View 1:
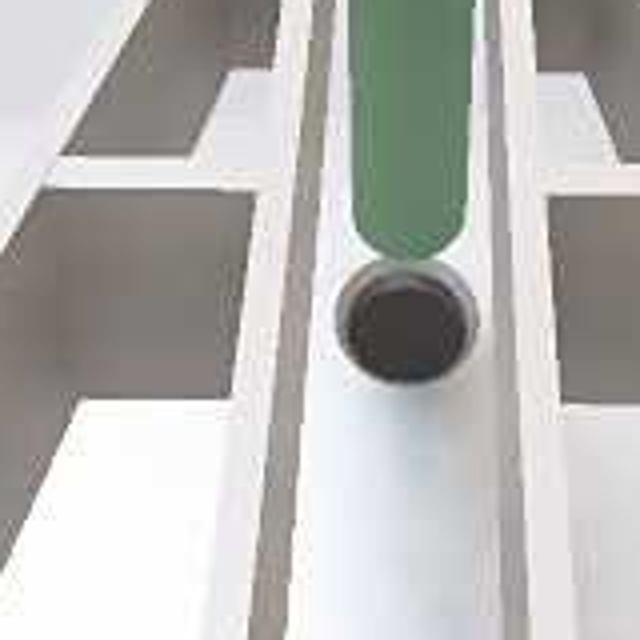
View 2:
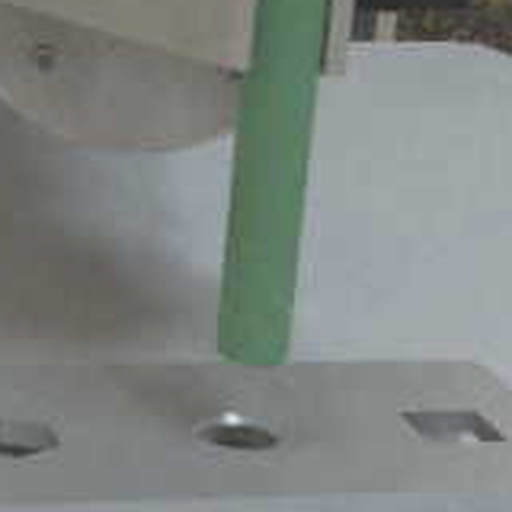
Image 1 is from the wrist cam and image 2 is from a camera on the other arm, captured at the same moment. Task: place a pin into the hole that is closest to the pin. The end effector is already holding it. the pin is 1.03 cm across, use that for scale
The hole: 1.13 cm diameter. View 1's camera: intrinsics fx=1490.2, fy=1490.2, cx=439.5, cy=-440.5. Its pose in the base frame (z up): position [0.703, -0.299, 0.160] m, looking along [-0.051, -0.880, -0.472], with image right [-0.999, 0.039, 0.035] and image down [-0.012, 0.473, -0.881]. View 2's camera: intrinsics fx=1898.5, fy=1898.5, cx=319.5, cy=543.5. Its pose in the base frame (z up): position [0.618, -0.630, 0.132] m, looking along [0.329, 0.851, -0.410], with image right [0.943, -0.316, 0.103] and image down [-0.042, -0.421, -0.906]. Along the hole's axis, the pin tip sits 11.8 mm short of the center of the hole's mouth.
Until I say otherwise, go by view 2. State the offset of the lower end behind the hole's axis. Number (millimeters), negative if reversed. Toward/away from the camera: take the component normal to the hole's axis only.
-1.6
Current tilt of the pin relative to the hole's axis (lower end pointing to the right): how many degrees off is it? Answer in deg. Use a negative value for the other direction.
0
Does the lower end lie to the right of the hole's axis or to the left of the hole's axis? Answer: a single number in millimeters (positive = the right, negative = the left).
0.6
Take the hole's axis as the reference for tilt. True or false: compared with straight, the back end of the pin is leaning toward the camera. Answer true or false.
false
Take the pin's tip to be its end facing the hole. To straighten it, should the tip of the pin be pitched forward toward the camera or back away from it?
The tip should be pitched back away from the camera.
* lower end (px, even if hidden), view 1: (409, 214)
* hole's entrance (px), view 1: (406, 317)
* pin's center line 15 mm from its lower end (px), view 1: (410, 100)
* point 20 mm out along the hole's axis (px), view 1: (412, 168)
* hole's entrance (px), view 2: (240, 431)
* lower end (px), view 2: (251, 357)
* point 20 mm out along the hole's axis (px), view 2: (252, 298)
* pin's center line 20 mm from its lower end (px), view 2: (265, 217)
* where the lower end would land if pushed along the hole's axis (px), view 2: (243, 436)
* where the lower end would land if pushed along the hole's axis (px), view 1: (406, 299)
